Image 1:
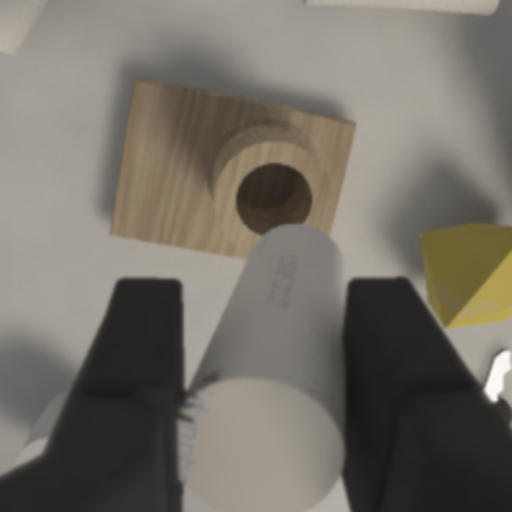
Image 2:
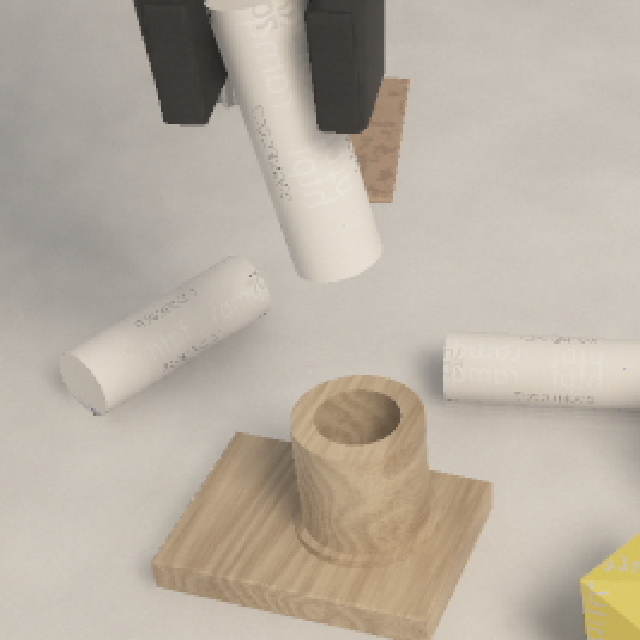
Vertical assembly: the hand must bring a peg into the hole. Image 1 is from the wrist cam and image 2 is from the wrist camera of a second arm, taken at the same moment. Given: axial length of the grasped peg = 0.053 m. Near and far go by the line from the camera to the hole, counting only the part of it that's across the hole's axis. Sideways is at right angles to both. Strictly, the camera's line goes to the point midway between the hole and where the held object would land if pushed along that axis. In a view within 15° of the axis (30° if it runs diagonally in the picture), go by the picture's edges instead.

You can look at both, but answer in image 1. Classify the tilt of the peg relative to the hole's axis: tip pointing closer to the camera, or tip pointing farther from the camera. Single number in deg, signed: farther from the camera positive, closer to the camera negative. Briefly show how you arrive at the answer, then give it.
Tip at (296, 271)
50 mm back along its center line: (259, 436)
If it were straight, that would be at (355, 449)
The difference has a component of 37.1 px closer to the camera
At about 7.74 px/mm, that's 37.1 / 7.74 = 4.8 mm
Its rear end leans asin(4.8 / 50) = 6° that way, so its tip points farther from the camera
Final answer: 6
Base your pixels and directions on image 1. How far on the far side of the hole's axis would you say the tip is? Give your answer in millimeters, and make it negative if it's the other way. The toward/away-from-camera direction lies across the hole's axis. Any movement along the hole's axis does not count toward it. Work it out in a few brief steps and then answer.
Image 1: tip at (296, 271), hole at (274, 200)
Image 2: tip at (338, 257), hole at (357, 417)
Let g be the gap along the axis, d the offset away from image 1's camera, and s the offset to the right in image 1
s ≈ -0.7 mm
In image 1 it looks 12.7 mm out along the axis: 0.27 g + 0.96 d + 0.01 s = 12.7
In image 2 it looks 30.3 mm out along the axis: 0.77 g - 0.63 d + 0.08 s = 30.3
Solving: g = 40.9 mm, d = 1.7 mm
Final answer: 1.7
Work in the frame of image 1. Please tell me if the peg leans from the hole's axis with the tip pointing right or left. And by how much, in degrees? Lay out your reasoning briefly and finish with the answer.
Tip at (296, 271)
50 mm back along its center line: (259, 436)
If it were straight, that would be at (355, 449)
The difference has a component of 86.5 px left
At about 9.94 px/mm, that's 86.5 / 9.94 = 8.7 mm
Its rear end leans asin(8.7 / 50) = 10° that way, so its tip points right
Final answer: 10° right
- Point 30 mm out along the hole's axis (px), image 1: (289, 241)
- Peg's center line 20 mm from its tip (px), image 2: (308, 163)
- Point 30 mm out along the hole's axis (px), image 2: (345, 298)
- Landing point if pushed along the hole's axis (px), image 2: (355, 422)
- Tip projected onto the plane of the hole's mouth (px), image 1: (273, 208)
